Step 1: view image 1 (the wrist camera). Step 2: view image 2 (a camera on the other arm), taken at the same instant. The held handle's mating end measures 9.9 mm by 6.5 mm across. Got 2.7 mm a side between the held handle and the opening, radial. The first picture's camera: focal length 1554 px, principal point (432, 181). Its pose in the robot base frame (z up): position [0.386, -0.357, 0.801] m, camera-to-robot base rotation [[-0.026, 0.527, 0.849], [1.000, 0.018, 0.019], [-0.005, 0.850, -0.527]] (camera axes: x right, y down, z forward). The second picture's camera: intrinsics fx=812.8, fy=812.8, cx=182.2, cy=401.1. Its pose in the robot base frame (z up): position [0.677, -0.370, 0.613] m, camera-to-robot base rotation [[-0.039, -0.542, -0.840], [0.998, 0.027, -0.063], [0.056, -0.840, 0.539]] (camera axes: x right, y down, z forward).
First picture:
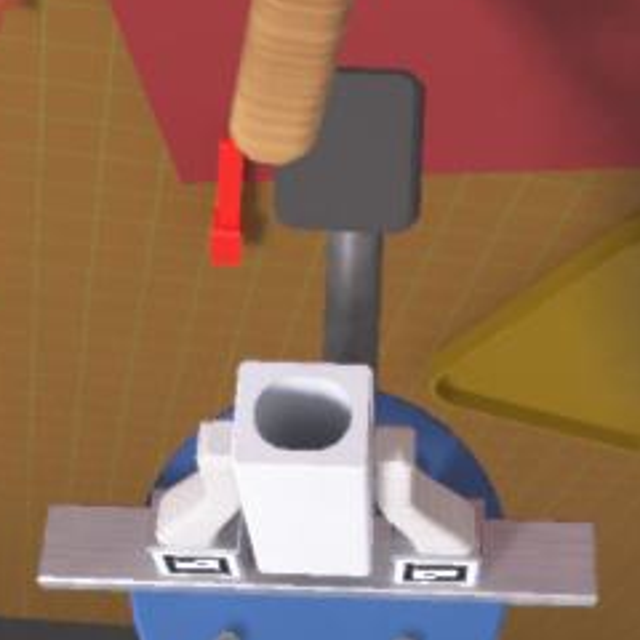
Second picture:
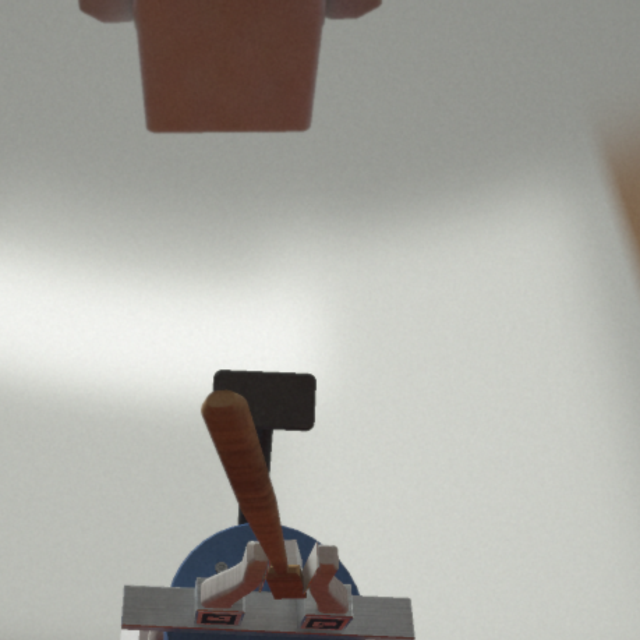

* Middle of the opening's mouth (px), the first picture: (302, 413)
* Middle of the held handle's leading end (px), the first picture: (269, 148)
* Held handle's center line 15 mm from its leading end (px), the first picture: (284, 80)
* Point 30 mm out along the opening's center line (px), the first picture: (292, 334)
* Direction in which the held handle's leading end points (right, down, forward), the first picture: [-0.20, 0.47, 0.86]
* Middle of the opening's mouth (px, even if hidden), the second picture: (228, 88)
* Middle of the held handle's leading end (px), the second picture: (220, 398)
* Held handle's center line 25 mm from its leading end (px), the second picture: (240, 452)
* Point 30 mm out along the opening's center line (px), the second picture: (226, 243)
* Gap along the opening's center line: 70.5 mm
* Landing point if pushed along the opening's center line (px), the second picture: (220, 116)
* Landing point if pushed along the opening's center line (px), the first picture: (298, 380)
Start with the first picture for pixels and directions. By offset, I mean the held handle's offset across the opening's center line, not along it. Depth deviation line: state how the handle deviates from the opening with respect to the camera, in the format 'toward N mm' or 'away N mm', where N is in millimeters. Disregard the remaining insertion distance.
away 5.5 mm
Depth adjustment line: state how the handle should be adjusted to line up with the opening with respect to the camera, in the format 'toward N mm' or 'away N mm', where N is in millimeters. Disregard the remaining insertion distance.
toward 5.5 mm
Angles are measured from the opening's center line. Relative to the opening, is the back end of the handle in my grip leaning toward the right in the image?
Yes
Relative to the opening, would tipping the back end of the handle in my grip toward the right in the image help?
No
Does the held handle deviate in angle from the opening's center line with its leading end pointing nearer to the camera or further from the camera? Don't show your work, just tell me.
Further
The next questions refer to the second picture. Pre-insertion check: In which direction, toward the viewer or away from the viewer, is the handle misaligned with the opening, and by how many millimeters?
Toward the viewer, 5.4 mm
